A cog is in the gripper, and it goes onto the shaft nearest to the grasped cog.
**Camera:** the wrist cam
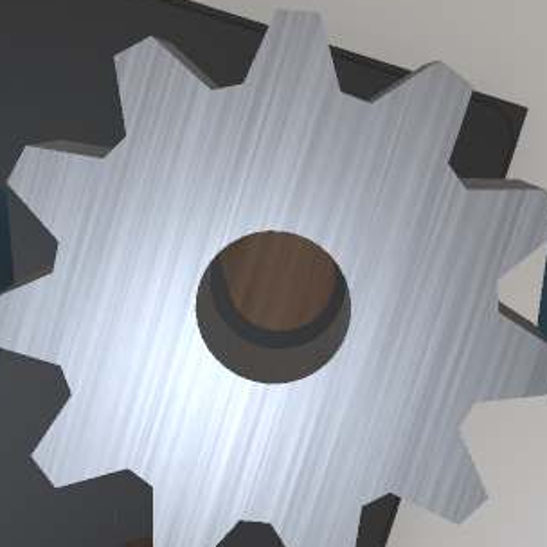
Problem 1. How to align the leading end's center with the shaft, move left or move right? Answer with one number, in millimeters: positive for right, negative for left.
+2.1
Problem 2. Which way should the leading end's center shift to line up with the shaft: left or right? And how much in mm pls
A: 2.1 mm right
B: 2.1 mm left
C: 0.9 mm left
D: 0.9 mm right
A
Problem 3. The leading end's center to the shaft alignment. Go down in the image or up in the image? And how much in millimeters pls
2.4 mm down
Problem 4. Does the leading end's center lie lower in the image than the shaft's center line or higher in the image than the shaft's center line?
Higher
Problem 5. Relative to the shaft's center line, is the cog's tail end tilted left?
Yes
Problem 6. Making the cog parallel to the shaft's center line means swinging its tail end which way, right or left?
Right
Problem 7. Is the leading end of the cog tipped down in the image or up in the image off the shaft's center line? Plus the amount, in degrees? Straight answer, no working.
0 degrees
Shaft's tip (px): (281, 277)
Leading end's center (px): (278, 282)
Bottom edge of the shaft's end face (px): (281, 330)
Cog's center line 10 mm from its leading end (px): (275, 297)
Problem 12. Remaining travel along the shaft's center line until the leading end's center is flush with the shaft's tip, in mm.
Can't tell exactly when looking along the axis: about 12 to 28 mm. A look from the side would help.
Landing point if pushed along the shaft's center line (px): (264, 258)
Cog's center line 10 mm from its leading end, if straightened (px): (286, 296)
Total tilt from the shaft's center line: 7 degrees
